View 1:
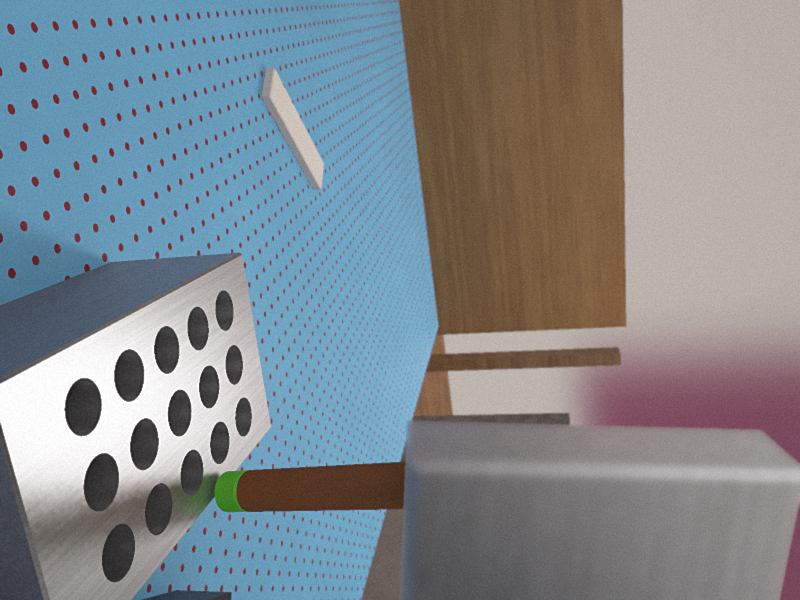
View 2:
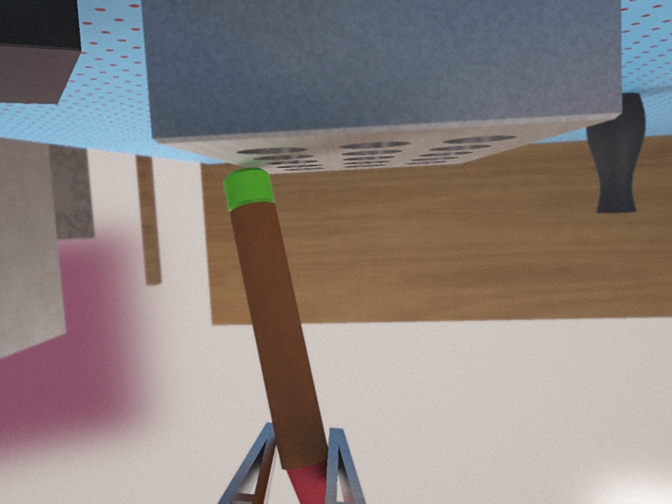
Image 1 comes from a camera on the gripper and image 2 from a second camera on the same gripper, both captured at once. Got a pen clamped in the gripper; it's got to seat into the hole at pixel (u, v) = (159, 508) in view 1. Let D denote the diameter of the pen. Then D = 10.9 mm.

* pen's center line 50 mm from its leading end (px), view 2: (289, 384)
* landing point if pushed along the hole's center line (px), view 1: (221, 491)
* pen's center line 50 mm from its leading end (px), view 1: (381, 486)

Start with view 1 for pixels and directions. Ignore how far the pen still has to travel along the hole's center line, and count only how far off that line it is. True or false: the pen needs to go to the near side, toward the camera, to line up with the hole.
True
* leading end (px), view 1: (226, 491)
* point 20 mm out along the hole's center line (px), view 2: (289, 262)
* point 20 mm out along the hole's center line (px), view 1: (239, 509)
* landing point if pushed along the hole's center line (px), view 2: (244, 168)
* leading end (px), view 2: (245, 174)

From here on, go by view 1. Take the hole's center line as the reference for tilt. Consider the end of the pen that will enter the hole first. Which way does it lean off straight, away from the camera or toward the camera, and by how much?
Away from the camera, 18°

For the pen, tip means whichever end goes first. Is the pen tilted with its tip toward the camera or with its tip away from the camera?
It's tilted 18° with its tip away from the camera.
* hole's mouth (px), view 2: (283, 157)

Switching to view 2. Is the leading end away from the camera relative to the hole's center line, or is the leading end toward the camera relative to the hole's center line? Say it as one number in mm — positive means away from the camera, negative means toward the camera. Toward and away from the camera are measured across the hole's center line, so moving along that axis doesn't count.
30.1

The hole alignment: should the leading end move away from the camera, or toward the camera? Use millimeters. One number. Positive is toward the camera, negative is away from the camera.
30.1
